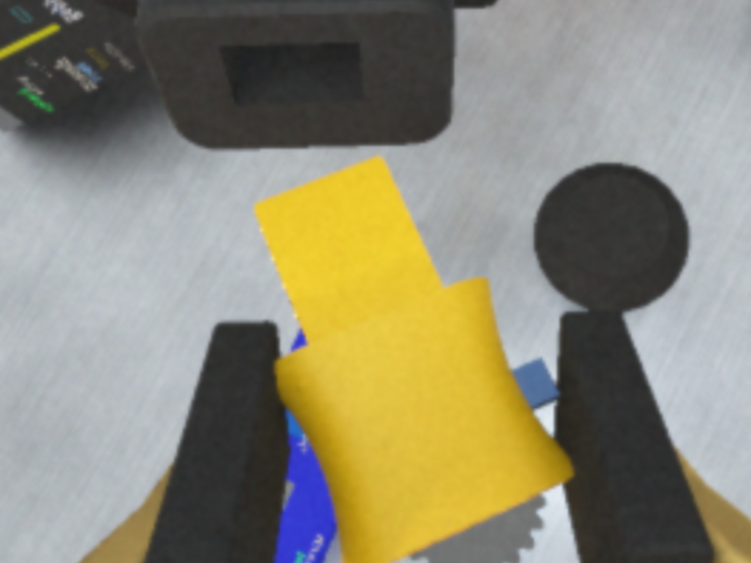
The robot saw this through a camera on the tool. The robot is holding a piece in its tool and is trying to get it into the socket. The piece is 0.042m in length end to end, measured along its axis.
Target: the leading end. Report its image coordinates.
(320, 197)
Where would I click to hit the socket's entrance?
(294, 75)
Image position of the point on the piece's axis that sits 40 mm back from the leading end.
(457, 512)
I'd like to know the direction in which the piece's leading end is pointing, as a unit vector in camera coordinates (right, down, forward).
[-0.41, -0.86, 0.31]
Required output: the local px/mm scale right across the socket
7.9
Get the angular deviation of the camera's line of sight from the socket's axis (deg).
54.2 deg
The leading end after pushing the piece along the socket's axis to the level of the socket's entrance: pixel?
(322, 77)
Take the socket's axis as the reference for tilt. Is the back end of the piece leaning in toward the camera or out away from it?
away
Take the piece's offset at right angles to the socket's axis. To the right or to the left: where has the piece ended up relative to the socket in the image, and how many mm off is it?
To the right, 3.5 mm
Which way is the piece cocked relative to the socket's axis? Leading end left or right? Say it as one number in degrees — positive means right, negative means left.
-22.4
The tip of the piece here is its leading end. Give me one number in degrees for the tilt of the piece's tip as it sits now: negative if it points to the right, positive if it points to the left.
+22.4°
